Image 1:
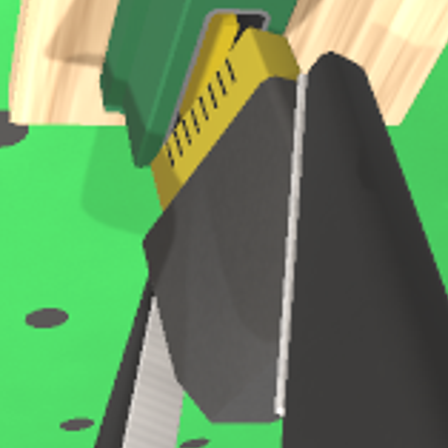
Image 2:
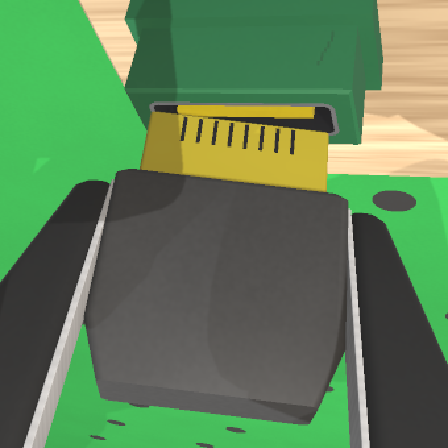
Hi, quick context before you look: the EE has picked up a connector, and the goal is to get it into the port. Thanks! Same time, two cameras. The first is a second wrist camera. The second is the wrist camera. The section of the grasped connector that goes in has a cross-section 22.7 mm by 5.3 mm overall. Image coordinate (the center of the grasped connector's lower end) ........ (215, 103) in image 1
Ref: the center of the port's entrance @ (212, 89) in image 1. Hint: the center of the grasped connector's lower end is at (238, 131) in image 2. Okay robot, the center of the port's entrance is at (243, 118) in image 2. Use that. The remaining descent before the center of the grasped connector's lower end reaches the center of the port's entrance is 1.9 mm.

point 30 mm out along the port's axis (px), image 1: (278, 327)
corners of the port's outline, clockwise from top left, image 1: (212, 12), (266, 14), (211, 153), (164, 154)
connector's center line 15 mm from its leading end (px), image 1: (251, 211)
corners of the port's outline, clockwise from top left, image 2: (152, 104), (329, 106), (335, 133), (164, 129)
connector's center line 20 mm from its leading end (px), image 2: (220, 280)
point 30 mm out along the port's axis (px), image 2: (200, 350)
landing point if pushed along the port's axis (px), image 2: (241, 118)
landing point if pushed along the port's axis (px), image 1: (211, 90)
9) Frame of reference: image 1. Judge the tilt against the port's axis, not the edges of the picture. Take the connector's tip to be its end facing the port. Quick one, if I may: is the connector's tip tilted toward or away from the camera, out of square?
Away
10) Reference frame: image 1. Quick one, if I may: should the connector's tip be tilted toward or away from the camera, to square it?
Toward
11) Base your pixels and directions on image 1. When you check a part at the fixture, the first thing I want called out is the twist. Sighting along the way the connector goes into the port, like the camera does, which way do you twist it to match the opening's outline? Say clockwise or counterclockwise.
counterclockwise
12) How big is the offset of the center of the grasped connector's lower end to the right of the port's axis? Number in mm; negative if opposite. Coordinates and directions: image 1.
-0.1
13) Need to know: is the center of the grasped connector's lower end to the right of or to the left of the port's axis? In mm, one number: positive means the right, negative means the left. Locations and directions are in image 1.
-0.1
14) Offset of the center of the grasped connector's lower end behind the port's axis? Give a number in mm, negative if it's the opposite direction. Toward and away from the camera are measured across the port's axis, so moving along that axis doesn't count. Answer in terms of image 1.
0.2
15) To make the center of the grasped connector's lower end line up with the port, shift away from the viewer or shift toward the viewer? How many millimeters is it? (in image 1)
0.2 mm toward
